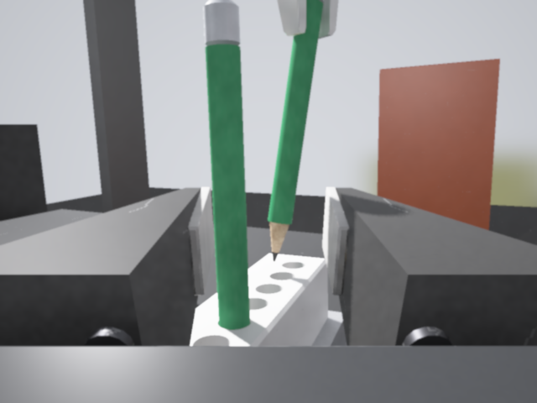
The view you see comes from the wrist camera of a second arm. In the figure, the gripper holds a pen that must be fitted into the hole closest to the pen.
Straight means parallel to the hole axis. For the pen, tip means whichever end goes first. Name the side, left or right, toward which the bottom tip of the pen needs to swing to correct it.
right
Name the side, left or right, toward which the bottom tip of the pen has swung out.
left
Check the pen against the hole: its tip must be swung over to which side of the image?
Right
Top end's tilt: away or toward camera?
away
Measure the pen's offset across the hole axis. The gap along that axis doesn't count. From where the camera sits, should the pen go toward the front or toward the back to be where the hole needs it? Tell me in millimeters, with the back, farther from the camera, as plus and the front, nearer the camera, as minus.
-3.2 mm
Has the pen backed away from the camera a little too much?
Yes
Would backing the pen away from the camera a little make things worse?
Yes
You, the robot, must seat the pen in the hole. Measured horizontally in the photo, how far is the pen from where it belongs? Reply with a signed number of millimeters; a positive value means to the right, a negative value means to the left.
-3.0 mm
